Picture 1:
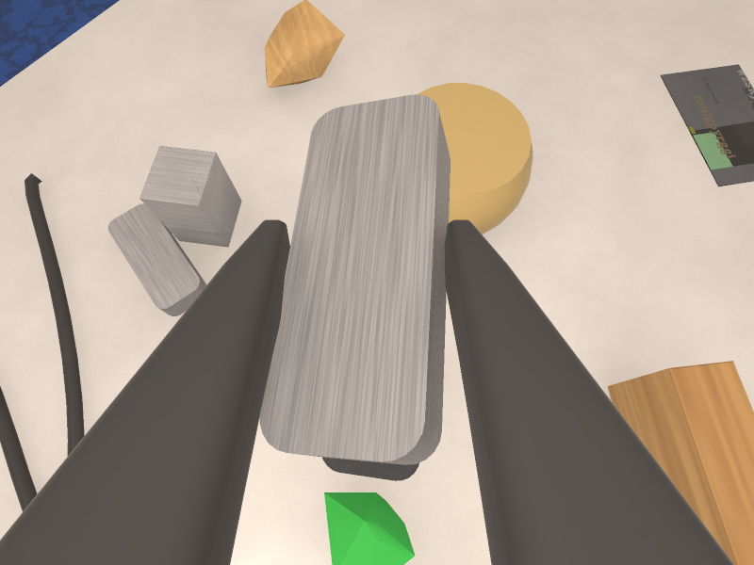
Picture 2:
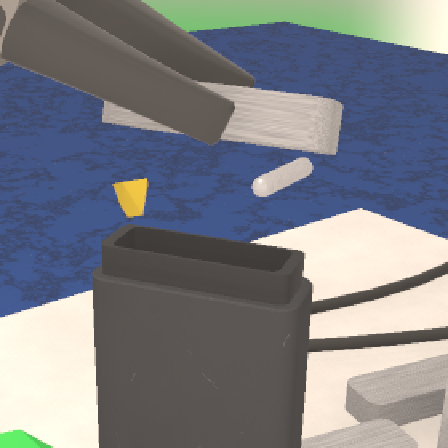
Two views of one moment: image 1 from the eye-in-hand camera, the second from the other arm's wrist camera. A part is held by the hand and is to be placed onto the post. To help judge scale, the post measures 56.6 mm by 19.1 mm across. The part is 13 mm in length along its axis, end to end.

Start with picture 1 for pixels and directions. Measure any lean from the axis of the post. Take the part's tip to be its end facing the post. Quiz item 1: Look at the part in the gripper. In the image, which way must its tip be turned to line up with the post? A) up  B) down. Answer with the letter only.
A
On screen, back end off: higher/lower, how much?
Higher, 3°
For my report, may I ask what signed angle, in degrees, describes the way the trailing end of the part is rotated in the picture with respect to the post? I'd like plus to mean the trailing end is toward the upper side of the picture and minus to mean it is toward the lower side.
+3°
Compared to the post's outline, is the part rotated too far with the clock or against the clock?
against
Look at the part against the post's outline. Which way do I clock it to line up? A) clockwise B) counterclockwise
A
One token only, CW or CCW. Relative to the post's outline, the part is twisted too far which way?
CCW
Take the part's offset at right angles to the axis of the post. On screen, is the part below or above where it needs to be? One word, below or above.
above
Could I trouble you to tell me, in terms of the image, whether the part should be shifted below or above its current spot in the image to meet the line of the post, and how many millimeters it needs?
Below, 4 mm
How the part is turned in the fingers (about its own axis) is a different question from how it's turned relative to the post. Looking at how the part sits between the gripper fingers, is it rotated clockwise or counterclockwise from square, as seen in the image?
Clockwise
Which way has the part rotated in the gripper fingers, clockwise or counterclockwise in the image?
Clockwise
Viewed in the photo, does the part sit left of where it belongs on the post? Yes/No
Yes
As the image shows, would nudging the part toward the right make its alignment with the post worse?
No
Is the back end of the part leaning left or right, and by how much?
Left, 17°
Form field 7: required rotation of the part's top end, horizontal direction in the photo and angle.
Right, 17°
